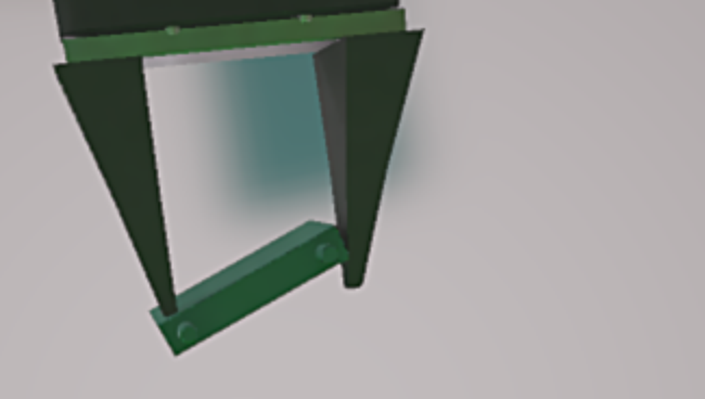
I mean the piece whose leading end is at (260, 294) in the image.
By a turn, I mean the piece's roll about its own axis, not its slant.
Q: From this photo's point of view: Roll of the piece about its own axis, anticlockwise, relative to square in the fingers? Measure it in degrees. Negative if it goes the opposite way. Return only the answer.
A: +21

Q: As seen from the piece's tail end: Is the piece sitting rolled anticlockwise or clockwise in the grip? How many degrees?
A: 21° clockwise

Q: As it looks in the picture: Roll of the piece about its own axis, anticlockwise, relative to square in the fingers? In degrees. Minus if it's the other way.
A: +21

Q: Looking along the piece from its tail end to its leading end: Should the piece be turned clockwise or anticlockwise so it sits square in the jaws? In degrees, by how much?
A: 21° anticlockwise
